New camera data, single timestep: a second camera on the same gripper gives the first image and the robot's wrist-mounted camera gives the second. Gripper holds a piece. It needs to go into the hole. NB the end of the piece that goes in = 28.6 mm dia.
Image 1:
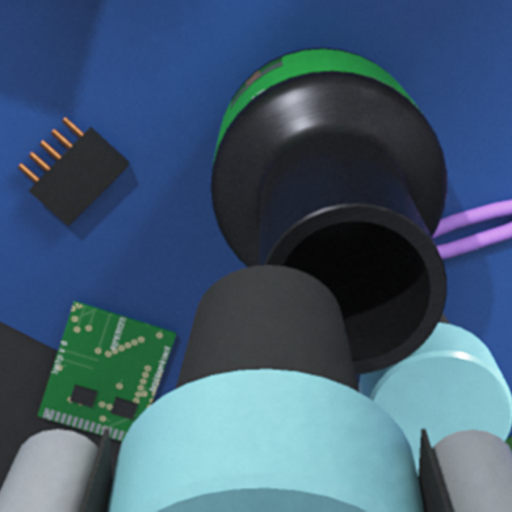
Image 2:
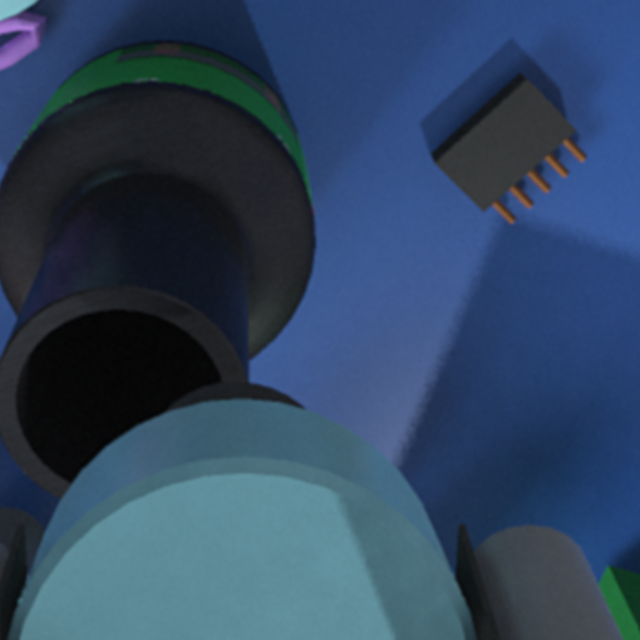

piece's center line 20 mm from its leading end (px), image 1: (267, 418)
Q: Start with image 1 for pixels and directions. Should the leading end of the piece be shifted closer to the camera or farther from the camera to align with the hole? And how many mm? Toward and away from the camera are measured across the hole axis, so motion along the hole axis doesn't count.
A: 3.7 mm farther
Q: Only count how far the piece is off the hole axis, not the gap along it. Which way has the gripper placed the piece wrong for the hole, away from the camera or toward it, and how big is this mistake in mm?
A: Toward the camera, 3.7 mm.
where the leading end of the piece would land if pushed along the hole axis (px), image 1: (268, 284)
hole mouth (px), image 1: (353, 292)
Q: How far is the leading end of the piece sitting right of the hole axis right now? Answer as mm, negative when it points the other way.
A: -15.6
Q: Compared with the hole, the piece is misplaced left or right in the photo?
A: Left
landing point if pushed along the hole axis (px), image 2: (237, 415)
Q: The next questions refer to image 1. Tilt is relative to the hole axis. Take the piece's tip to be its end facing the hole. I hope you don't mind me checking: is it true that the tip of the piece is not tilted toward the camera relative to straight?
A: No
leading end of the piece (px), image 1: (268, 324)
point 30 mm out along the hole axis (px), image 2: (92, 548)
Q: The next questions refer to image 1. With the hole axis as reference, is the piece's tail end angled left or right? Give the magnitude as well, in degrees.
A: 2° left
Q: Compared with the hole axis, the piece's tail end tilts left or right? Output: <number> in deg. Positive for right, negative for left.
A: -2
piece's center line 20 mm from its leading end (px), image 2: (238, 553)
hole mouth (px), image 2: (120, 405)
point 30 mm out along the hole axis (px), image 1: (374, 385)
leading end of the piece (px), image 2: (236, 479)
